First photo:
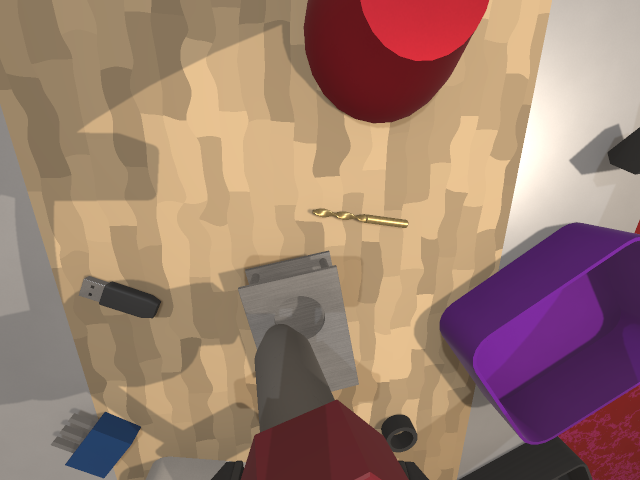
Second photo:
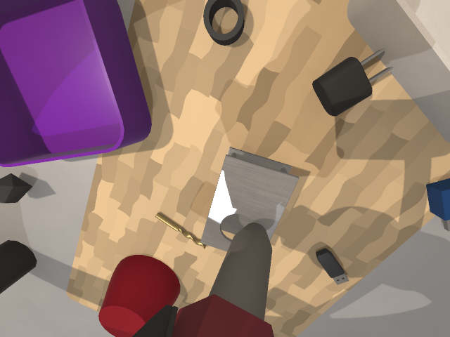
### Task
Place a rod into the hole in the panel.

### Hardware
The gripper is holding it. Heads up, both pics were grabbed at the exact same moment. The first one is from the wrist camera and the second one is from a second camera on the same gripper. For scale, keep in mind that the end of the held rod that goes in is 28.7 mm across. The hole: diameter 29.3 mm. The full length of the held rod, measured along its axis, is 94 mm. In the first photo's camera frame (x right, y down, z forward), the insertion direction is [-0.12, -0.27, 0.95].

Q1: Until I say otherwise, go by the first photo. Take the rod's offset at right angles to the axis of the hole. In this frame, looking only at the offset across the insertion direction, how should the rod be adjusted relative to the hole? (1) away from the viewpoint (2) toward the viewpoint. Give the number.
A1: 2

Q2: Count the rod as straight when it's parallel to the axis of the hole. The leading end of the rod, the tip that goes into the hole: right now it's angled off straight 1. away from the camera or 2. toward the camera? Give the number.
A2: 1

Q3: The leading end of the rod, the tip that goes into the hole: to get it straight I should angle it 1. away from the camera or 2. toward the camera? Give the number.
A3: 2

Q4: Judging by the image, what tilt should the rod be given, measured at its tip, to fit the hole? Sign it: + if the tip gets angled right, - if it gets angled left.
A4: 9°

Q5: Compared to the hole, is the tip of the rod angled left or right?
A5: Left.

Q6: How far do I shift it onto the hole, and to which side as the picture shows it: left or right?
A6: 12 mm to the right
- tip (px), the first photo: [279, 338]
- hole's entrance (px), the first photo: [300, 319]
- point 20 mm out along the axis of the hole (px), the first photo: [301, 341]
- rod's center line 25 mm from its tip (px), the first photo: [286, 366]
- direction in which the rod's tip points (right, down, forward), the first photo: [-0.28, -0.19, 0.94]
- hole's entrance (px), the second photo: [237, 229]
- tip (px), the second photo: [255, 232]
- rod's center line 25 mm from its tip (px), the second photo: [249, 255]
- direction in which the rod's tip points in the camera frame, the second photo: [0.31, -0.31, 0.90]
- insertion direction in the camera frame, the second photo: [0.13, -0.33, 0.94]
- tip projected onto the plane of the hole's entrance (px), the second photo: [255, 228]
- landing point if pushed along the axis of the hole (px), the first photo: [279, 333]
